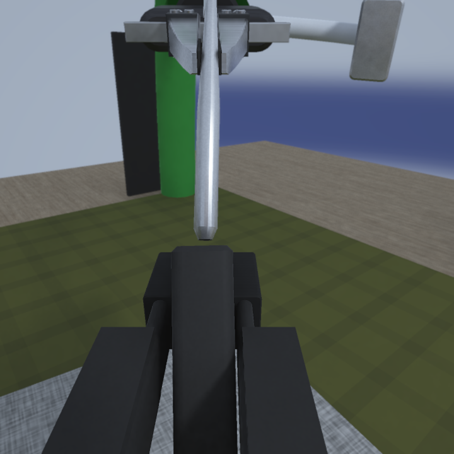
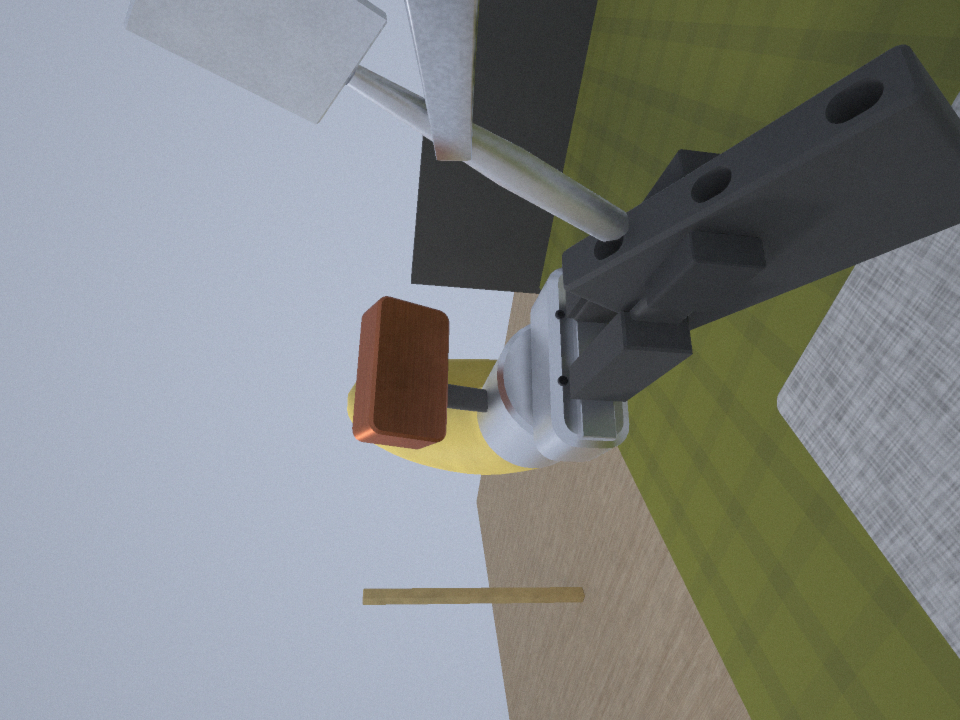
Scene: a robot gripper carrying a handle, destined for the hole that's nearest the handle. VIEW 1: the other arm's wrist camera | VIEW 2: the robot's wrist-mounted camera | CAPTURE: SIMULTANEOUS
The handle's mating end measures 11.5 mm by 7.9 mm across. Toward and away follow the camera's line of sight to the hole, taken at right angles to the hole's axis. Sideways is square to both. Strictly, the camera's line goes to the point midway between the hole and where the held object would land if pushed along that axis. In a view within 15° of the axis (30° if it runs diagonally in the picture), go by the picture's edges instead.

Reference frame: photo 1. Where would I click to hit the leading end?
x=205, y=239
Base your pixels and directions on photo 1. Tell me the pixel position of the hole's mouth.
x=205, y=247
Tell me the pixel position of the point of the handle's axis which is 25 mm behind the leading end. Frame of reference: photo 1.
x=206, y=170
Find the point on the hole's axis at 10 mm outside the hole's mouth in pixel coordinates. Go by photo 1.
x=204, y=217
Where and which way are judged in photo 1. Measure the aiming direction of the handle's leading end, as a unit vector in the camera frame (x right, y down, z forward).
[-0.02, 0.99, -0.13]
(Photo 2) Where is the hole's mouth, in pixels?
x=608, y=244
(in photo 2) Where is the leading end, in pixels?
x=620, y=230
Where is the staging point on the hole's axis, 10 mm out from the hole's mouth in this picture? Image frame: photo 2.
x=587, y=233
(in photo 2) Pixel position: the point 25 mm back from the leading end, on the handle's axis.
x=567, y=199
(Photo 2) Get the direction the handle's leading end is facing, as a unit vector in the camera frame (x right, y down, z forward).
[0.76, 0.22, 0.62]
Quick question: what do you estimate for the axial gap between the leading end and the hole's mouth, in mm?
2.9
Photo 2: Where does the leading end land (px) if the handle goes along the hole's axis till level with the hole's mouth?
x=626, y=233
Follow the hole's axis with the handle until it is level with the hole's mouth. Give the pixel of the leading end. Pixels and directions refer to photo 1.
x=205, y=247
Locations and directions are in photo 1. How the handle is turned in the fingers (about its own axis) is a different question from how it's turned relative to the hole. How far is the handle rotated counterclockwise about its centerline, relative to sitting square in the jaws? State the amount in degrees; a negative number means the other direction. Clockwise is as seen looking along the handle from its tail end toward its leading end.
+9
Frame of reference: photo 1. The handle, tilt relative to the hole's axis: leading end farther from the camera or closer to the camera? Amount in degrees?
3° closer
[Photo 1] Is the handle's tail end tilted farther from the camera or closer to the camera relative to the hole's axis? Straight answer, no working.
Farther
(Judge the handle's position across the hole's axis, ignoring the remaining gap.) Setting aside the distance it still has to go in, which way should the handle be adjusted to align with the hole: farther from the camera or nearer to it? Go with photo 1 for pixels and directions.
Nearer
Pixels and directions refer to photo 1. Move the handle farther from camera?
No
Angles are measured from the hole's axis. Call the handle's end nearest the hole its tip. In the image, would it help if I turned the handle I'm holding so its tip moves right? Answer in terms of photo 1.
Yes
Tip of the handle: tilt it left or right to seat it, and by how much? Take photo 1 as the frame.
Right by 2°
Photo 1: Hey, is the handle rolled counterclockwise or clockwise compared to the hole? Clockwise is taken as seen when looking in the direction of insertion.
Counterclockwise
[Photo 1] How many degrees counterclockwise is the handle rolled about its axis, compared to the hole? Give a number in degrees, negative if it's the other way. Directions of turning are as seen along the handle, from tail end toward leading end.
+8
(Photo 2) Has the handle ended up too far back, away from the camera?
No
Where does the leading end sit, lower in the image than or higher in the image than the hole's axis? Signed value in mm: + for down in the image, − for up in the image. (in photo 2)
-5.5
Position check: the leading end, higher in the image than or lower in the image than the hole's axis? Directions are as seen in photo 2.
Higher
